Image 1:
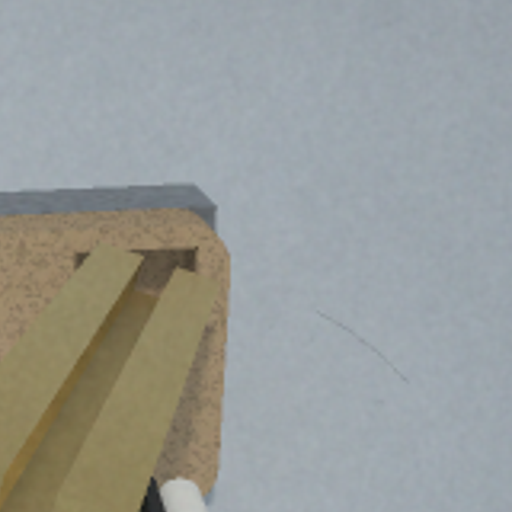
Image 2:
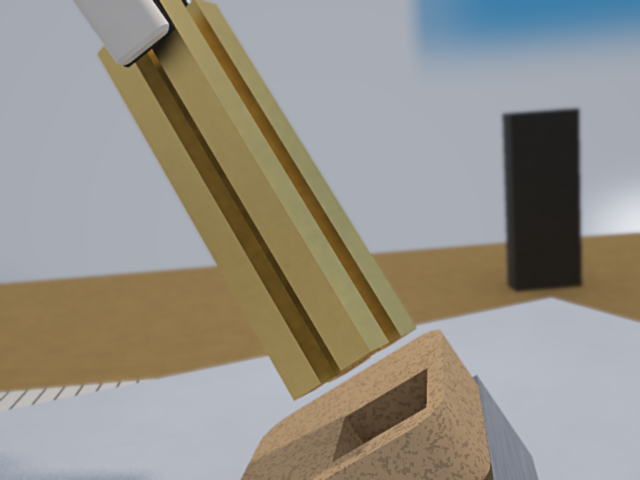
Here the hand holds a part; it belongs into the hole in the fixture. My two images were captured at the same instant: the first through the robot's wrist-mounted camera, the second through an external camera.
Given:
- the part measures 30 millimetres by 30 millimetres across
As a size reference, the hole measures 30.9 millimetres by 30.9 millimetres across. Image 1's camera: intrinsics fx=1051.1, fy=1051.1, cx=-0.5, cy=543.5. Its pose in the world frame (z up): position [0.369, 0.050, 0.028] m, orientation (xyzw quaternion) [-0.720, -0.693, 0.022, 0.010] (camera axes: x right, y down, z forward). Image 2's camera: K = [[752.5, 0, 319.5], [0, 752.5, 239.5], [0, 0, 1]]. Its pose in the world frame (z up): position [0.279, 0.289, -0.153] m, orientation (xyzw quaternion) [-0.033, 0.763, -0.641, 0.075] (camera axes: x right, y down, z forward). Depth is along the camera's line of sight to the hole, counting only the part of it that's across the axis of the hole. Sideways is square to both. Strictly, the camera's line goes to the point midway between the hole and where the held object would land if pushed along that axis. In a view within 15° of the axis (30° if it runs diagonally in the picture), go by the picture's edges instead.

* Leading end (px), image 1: (140, 320)
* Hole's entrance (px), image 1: (134, 310)
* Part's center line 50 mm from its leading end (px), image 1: (102, 391)
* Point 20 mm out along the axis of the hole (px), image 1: (144, 333)
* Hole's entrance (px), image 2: (382, 412)
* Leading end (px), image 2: (357, 363)
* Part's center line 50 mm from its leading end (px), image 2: (271, 220)
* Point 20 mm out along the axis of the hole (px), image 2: (343, 356)
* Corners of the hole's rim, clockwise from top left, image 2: (344, 416), (427, 367), (426, 407), (331, 462)
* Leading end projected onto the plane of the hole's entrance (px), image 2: (388, 408)
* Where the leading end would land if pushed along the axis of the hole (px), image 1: (133, 303)
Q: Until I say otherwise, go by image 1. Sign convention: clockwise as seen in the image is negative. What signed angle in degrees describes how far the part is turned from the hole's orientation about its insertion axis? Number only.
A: -16.8
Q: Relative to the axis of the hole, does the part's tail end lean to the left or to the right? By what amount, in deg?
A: Left, 14.7 degrees
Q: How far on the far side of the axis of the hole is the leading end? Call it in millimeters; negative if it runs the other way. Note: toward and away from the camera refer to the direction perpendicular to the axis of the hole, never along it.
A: -2.0
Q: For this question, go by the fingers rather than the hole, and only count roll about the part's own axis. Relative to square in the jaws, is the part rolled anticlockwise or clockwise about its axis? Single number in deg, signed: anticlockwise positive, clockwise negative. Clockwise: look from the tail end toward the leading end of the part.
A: -16.8
